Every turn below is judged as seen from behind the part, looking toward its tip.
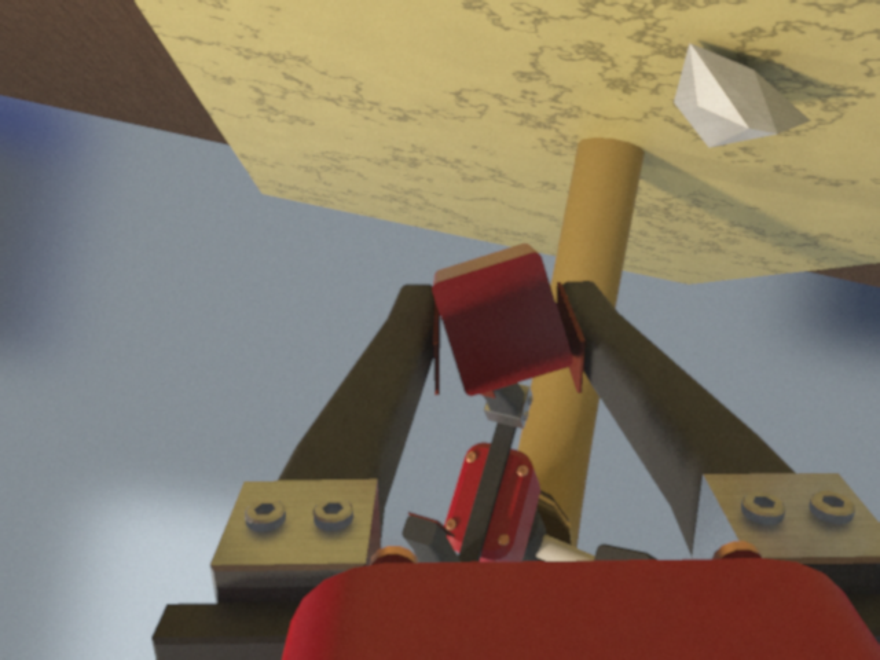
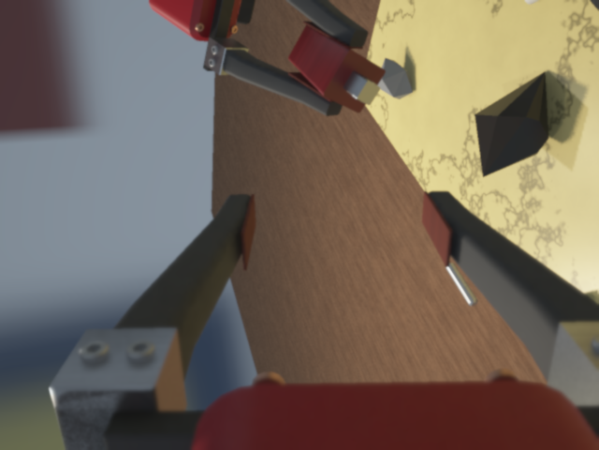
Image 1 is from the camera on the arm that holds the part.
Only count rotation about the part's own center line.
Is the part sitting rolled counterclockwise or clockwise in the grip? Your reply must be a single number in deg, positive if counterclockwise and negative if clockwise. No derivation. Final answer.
16

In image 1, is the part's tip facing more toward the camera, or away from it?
away
